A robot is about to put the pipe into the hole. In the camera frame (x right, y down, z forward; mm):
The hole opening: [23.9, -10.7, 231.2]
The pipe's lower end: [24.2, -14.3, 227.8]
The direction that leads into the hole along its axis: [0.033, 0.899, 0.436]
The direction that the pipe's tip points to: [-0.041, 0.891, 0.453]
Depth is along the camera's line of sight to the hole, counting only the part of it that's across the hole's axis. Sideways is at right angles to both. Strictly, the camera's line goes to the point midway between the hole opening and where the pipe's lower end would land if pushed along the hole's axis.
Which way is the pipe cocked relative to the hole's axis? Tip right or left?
left

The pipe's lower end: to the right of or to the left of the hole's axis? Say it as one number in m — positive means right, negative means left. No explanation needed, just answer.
0.001

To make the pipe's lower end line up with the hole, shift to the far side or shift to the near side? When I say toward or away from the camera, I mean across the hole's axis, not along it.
far side

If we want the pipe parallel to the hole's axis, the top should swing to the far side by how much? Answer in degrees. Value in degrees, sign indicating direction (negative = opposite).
1
